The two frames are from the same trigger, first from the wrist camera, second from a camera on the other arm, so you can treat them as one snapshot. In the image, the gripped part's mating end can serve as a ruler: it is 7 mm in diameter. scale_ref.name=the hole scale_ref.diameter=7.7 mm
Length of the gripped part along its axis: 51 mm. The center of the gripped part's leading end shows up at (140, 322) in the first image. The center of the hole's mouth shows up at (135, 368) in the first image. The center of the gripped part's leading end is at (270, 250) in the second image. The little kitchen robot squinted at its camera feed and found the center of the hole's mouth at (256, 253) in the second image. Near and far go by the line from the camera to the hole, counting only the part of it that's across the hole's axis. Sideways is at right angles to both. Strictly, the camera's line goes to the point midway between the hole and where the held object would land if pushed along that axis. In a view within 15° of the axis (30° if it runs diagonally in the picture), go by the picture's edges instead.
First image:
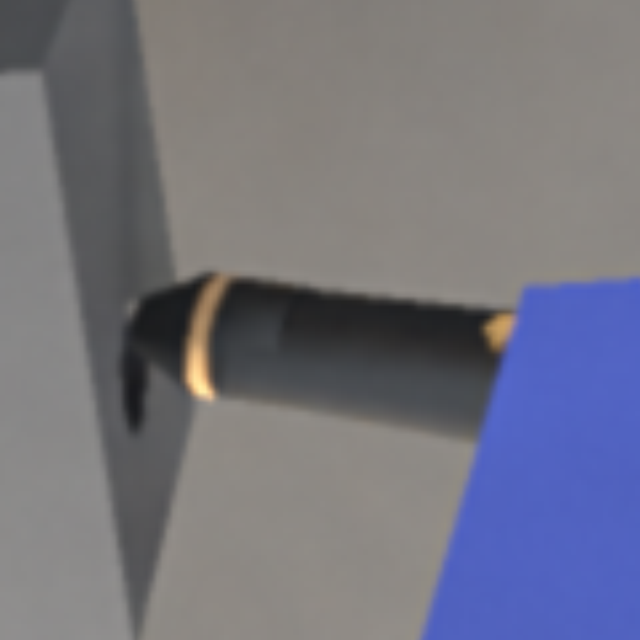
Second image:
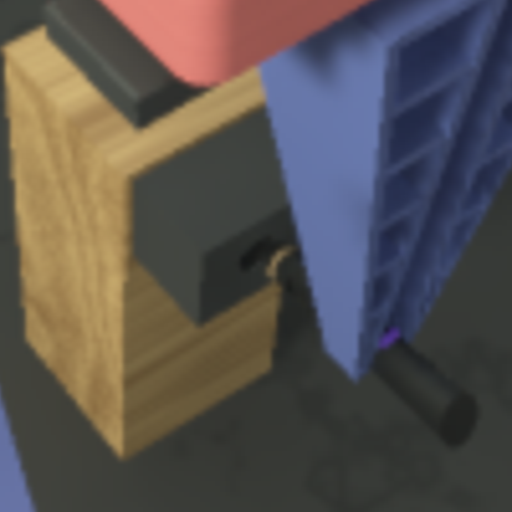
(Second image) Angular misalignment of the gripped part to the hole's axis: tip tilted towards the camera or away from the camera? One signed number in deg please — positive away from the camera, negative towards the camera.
15
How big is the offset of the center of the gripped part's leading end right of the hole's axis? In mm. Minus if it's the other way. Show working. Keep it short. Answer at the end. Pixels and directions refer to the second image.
Tip at (270, 250), hole at (256, 253)
Gap along the axis ≈ 0.5 mm
Pushed straight in, it lands at (268, 248)
Its miss has a component of 12.0 px right
Scale that way ≈ 5.53 px/mm
Offset = 12.0 / 5.53 = 2.2 mm
So: 2.2
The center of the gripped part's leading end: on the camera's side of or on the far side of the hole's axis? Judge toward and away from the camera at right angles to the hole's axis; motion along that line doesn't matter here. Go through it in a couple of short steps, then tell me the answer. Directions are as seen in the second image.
The second image: tip at (270, 250), hole at (256, 253)
The first image: tip at (140, 322), hole at (135, 368)
Let g be the gap along the axis, d the offset away from the second image's camera, and s the offset to the right in the second image
s ≈ 2.2 mm
In the second image it looks 1.3 mm out along the axis: 0.9 g + 0.43 d = 1.3
In the first image it looks -2.6 mm across the axis (down is positive): -0.89 d - 0.45 s = -2.6
Solving: g = 0.6 mm, d = 1.8 mm
So: Far side
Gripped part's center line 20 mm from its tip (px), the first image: (453, 370)
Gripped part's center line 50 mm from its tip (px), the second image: (456, 417)
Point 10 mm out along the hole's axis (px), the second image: (292, 291)
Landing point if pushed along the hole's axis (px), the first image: (131, 323)
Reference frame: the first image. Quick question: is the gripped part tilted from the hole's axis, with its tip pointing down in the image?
No
